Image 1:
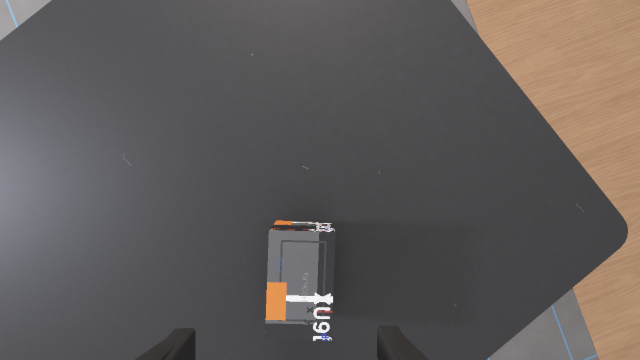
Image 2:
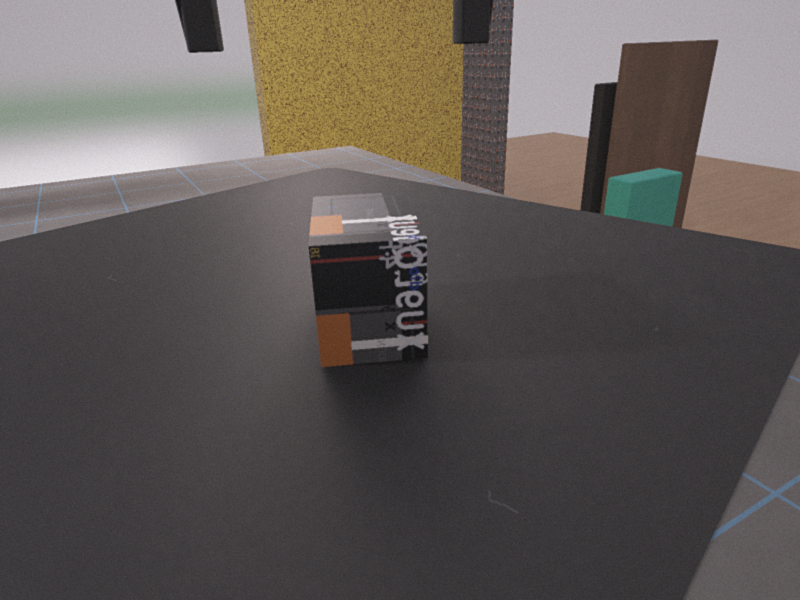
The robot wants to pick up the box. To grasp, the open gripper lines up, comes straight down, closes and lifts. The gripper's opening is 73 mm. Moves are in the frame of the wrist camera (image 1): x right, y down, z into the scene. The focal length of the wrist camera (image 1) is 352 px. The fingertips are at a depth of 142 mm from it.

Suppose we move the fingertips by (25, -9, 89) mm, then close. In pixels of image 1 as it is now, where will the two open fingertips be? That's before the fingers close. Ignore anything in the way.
(281, 266) and (392, 266)

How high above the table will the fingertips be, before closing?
12 mm

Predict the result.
A finger hits the box on the way in.

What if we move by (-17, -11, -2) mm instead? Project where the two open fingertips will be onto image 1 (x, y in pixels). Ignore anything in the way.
(152, 319) and (336, 317)

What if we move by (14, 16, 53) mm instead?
(254, 328) and (385, 326)

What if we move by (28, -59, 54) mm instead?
(280, 192) and (411, 192)

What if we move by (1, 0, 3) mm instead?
(200, 340) and (377, 338)
